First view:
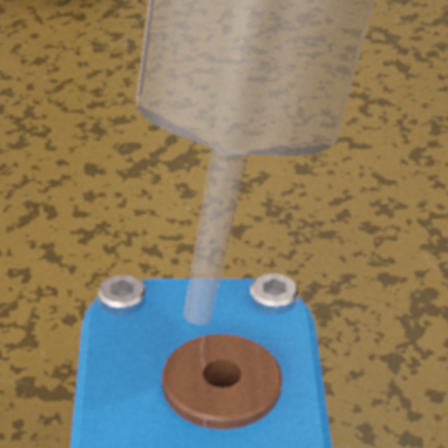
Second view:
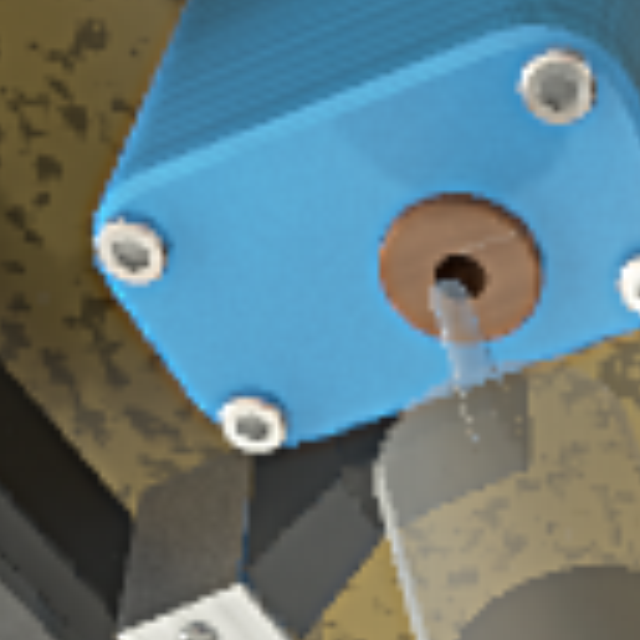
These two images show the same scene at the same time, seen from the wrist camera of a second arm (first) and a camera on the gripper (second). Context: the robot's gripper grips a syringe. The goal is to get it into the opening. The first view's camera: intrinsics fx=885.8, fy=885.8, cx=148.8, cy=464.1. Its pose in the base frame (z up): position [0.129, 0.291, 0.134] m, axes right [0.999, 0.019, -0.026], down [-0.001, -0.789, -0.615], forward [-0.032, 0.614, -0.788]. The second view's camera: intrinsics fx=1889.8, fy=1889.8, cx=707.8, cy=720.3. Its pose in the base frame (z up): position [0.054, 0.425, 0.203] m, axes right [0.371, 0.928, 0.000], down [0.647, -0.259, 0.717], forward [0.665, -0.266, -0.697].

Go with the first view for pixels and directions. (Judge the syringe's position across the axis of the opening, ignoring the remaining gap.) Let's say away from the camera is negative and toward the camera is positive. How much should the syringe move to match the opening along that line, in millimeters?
+1 mm
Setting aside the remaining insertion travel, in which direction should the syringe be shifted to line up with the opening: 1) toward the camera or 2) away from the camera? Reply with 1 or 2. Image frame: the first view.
1
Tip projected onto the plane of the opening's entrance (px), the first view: [195, 365]
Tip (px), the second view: [448, 294]
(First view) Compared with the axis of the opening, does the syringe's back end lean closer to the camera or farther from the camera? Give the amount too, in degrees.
14.6° farther
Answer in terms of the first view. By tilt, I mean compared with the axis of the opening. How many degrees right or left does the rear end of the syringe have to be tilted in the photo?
8.6° left.
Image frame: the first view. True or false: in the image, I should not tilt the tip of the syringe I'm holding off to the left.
True
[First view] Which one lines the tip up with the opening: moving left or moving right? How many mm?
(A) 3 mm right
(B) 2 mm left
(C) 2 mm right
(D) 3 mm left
A
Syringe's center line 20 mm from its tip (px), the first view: [230, 150]
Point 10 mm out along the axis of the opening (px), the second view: [450, 340]
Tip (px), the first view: [197, 317]
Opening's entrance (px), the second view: [460, 277]
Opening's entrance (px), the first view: [222, 373]
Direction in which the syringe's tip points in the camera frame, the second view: [-0.28, -0.73, 0.62]
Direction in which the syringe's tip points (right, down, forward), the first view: [-0.14, 0.78, 0.61]
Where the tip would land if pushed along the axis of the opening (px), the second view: [457, 243]
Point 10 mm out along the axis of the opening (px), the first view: [225, 313]
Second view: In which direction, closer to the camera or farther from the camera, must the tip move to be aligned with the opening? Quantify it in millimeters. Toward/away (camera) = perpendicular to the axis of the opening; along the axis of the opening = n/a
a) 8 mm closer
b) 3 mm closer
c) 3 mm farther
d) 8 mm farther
c
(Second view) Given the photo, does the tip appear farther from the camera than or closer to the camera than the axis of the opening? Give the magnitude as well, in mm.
3 mm closer
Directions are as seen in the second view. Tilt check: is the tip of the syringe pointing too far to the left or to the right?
left
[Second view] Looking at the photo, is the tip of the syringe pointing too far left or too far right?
It's pointing too far left.
